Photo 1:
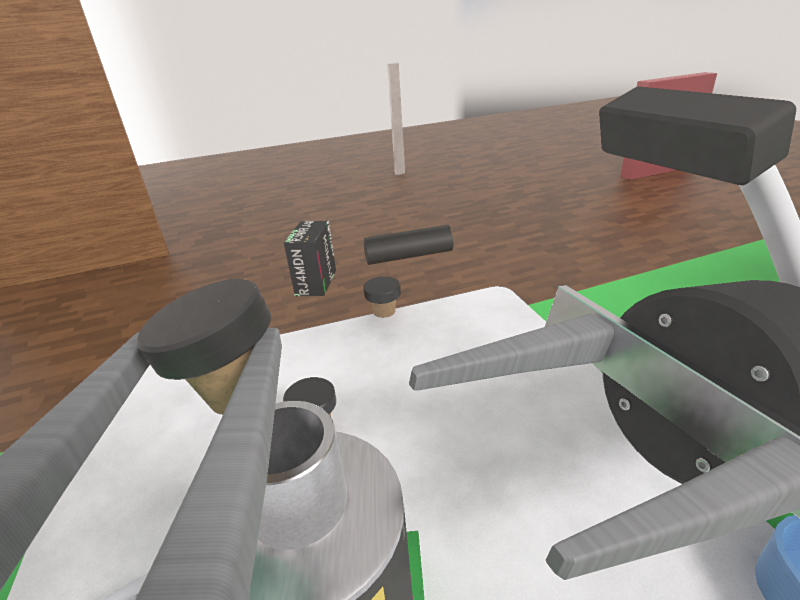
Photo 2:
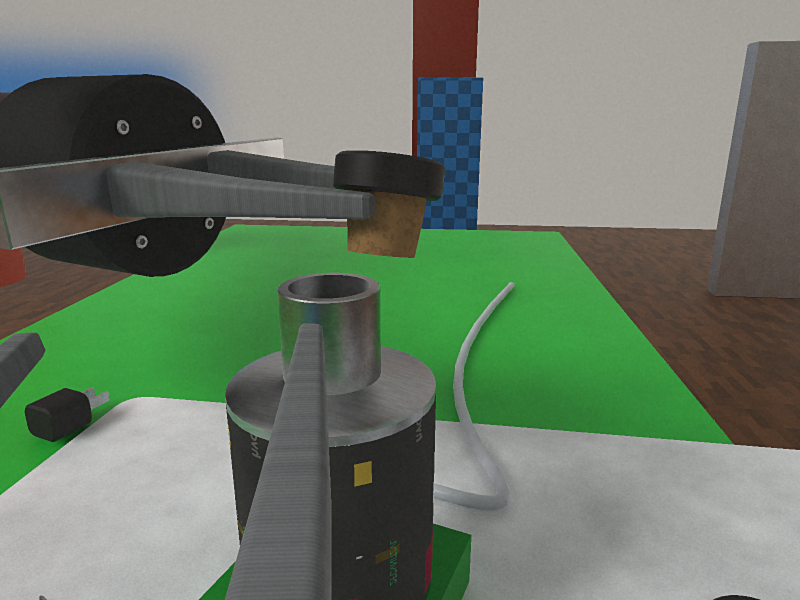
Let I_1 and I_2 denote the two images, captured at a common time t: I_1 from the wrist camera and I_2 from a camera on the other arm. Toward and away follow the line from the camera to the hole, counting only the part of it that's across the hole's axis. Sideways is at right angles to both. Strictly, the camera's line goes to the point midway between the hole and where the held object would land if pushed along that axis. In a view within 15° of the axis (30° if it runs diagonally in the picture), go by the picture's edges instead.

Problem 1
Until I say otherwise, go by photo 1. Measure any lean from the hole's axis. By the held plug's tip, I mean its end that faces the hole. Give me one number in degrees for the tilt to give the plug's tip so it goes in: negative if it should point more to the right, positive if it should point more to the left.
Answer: +11.0°

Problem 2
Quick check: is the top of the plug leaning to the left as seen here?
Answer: Yes.

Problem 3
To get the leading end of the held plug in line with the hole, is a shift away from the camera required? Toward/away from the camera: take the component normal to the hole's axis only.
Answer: no

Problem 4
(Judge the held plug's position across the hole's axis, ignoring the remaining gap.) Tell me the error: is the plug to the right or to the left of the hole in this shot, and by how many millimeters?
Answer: To the left, 6 millimeters

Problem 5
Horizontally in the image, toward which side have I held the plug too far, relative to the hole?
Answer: The left.
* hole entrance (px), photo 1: x=280, y=438
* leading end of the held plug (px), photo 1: x=244, y=388
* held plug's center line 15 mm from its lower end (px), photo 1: x=221, y=349
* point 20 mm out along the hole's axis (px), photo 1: x=265, y=384
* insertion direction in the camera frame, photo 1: [0.06, 0.86, 0.51]
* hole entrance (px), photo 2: x=329, y=285
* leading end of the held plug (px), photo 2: x=381, y=253
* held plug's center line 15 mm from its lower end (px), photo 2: x=386, y=205
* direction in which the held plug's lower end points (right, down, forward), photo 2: [-0.11, 0.99, 0.11]
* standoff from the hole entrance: 9 mm
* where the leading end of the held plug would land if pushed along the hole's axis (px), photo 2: x=381, y=281
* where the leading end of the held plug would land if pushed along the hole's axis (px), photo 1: x=251, y=410
